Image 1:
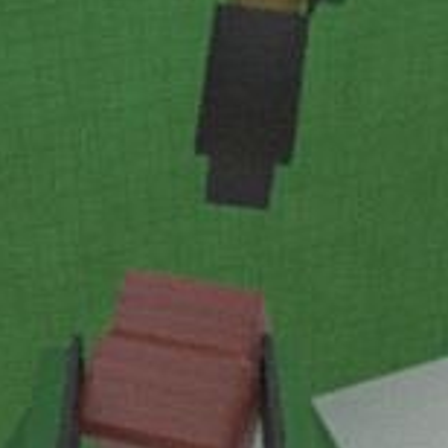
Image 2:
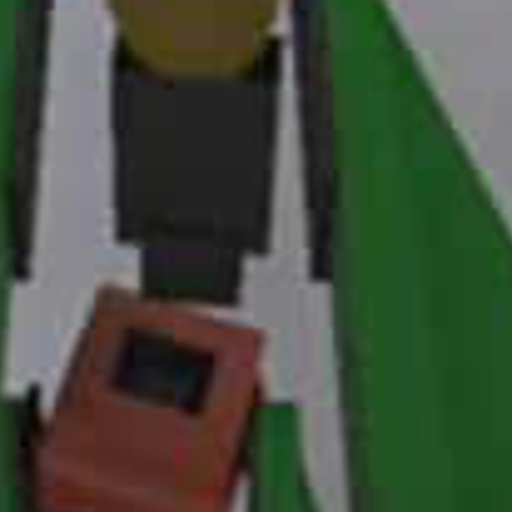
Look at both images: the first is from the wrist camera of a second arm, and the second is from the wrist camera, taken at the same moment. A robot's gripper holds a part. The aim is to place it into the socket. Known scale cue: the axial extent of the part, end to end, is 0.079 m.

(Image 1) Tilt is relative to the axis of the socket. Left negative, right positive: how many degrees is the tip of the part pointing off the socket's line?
6°
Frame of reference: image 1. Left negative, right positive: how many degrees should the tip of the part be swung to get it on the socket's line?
-6°
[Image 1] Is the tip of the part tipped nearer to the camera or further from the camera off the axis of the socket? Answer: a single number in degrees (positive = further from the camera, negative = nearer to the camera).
-6
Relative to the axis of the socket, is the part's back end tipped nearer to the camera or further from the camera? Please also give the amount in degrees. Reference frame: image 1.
Further, 6 deg
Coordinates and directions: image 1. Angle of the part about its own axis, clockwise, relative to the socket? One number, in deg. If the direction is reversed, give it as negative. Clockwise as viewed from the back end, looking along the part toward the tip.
-9
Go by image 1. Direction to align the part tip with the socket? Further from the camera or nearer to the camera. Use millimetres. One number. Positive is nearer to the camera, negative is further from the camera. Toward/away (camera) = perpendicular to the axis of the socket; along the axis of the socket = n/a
0.8
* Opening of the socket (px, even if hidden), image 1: (201, 301)
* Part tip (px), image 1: (238, 195)
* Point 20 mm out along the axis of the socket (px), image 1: (234, 177)
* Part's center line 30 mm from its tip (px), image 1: (260, 28)
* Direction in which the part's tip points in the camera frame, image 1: [-0.14, 0.95, -0.30]
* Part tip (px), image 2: (193, 277)
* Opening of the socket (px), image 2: (163, 371)
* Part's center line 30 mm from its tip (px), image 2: (197, 63)
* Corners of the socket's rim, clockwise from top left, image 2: (126, 324), (220, 353), (201, 419), (104, 388)
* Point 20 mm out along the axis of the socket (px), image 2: (184, 271)
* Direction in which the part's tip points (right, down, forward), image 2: [0.00, 0.74, 0.68]
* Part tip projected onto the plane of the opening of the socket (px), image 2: (174, 365)
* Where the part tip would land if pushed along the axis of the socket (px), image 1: (209, 305)
